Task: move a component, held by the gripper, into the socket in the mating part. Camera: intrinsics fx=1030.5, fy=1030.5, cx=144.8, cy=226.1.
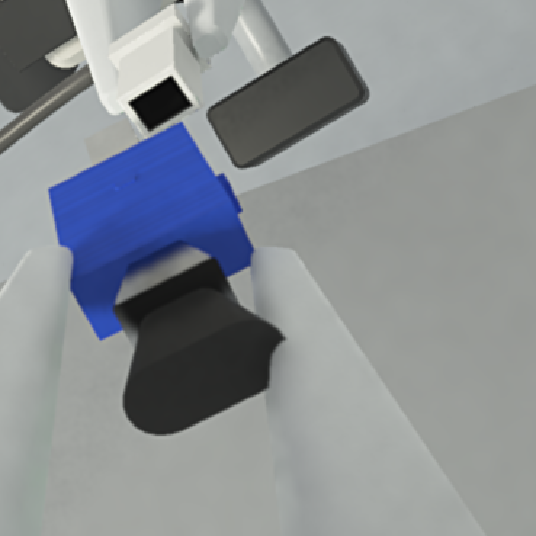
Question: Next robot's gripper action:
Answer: Swing the component's rear end 9.2° left and 7.2° farther from the camera, pivoting on its tip. Twist it 9.1° counterclockwise, as seen from its rear end. Shift the component 8 mm right and 4 mm closer to the camera. Then push it straight in.
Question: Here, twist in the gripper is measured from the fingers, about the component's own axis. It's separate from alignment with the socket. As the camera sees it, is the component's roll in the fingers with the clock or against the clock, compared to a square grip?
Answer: against the clock
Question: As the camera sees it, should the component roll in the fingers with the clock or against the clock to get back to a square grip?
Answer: with the clock
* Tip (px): (112, 141)
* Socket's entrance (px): (160, 104)
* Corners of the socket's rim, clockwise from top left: (129, 102), (171, 77), (190, 105), (149, 130)
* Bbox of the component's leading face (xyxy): [83, 116, 141, 166]
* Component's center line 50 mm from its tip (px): (165, 275)
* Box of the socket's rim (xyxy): [129, 77, 190, 130]
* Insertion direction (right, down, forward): [0.01, -0.51, 0.86]
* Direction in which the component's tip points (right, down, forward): [-0.16, -0.40, 0.90]
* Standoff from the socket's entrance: 7 mm
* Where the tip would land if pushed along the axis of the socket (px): (114, 124)
